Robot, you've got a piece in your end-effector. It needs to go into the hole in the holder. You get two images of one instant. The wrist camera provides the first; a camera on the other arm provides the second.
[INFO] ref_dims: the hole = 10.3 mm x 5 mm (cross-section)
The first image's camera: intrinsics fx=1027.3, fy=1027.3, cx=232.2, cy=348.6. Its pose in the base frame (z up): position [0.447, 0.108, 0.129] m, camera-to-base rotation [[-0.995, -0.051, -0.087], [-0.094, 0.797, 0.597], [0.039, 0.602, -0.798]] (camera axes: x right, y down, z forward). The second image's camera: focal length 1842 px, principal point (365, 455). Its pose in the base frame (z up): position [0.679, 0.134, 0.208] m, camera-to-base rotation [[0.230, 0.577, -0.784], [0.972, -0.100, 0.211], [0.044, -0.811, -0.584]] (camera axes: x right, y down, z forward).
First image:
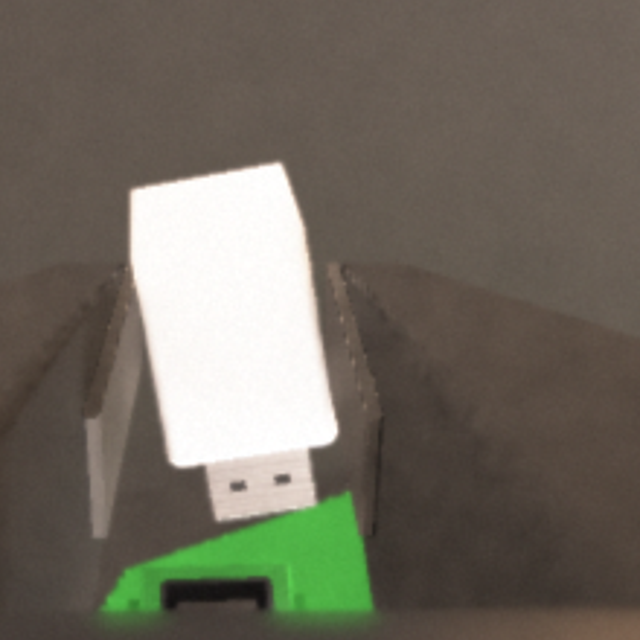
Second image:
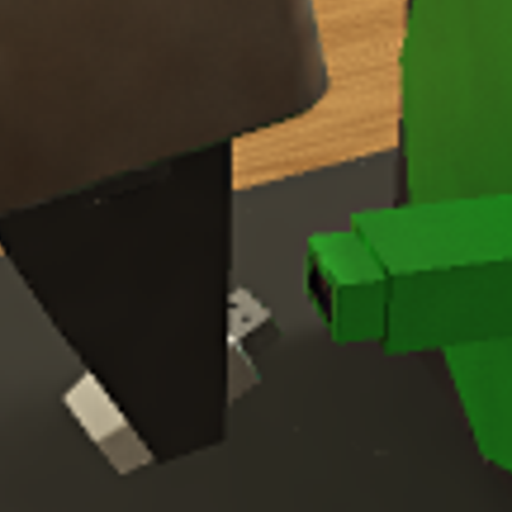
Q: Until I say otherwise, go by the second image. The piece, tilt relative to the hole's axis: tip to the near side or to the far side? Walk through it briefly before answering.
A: If it were straight, the piece would be seen about 76° from end-on
It's seen about 84° from end-on
Its back end leans 84 - 76 = 8° to the far side, so its tip points to the near side
=> Near side

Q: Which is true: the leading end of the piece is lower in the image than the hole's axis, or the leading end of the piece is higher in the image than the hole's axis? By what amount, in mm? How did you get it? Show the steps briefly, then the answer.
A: Tip at (262, 310), hole at (320, 289)
Gap along the axis ≈ 7.8 mm
Pushed straight in, it lands at (309, 303)
Its miss has a component of 12.5 px toward the bottom of the picture
Scale that way ≈ 6.38 px/mm
Offset = 12.5 / 6.38 = 2.0 mm
=> 2.0 mm lower

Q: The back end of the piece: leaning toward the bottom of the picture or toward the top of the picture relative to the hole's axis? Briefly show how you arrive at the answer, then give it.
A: Tip at (262, 310)
30 mm back along its center line: (109, 423)
If it were straight, that would be at (74, 336)
The difference has a component of 92.5 px toward the bottom of the picture
At about 6.46 px/mm, that's 92.5 / 6.46 = 14.3 mm
Its back end leans asin(14.3 / 30) = 28° that way, so its tip points toward the top of the picture
=> Down

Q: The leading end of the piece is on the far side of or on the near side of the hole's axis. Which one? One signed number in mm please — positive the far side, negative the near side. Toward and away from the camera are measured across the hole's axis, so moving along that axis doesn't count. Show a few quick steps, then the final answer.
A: The second image: tip at (262, 310), hole at (320, 289)
The first image: tip at (266, 506), hole at (217, 602)
Let g be the gap along the axis, d the offset away from the second image's camera, and s the offset downward in the second image
s ≈ 2.0 mm
In the second image it looks 9.5 mm out along the axis: 0.96 g + 0.27 d = 9.5
In the first image it looks 5.1 mm across the axis (right is positive): 0.84 d - 0.55 s = 5.1
Solving: g = 7.8 mm, d = 7.4 mm
=> 7.4
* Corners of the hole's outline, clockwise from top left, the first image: (166, 584), (266, 581), (269, 620), (165, 623)
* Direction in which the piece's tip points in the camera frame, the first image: [0.17, 0.97, 0.16]
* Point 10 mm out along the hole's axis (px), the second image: (258, 298)
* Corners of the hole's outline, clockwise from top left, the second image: (311, 259), (331, 292), (330, 320), (310, 287)
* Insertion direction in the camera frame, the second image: [0.95, -0.15, 0.28]
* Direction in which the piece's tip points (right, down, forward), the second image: [0.79, -0.60, 0.09]
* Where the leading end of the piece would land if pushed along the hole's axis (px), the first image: (264, 558)
